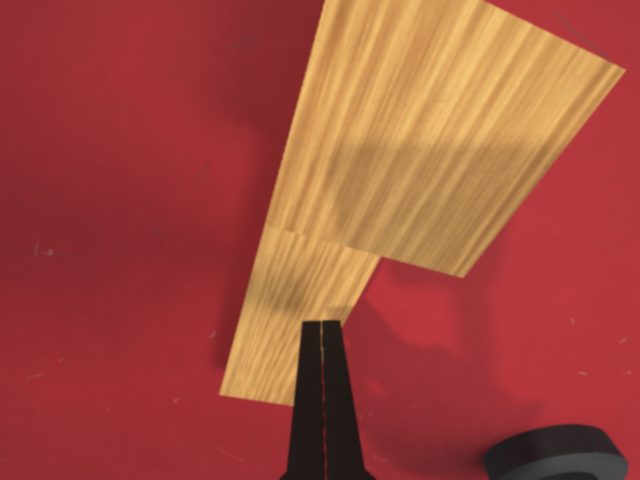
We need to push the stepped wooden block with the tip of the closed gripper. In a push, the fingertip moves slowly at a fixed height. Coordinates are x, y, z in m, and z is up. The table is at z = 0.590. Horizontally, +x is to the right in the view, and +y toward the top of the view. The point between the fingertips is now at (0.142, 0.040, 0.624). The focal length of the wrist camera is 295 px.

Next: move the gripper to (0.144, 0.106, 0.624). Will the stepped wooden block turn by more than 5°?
No.
